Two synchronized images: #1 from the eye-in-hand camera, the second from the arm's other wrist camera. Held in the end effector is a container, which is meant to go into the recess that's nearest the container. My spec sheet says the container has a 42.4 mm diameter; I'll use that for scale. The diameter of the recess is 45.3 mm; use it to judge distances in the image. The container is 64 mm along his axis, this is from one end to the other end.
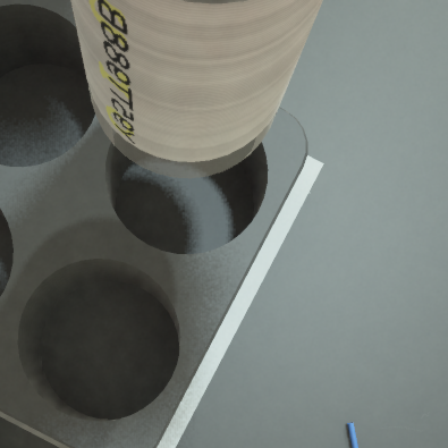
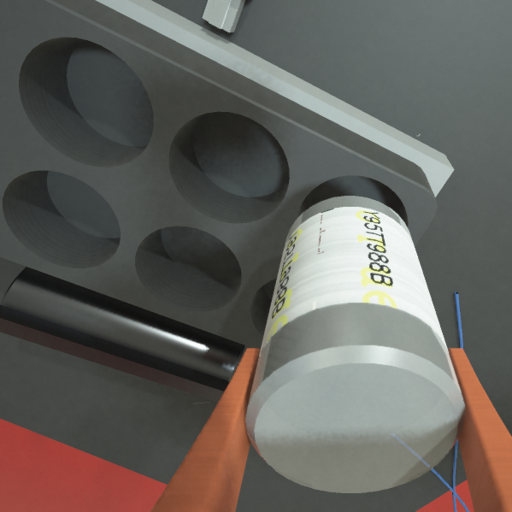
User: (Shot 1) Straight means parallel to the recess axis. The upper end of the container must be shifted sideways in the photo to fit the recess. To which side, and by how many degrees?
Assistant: Left, 2°
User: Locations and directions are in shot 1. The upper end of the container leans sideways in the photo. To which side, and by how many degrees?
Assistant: Right, 2°
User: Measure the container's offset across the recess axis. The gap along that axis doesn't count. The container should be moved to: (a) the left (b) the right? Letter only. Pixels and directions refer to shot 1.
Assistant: b
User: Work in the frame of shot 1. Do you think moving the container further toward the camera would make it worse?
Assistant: No
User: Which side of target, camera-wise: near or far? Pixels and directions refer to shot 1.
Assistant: Far.
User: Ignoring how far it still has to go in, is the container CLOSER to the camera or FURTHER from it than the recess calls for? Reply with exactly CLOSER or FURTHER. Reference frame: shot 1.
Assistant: FURTHER
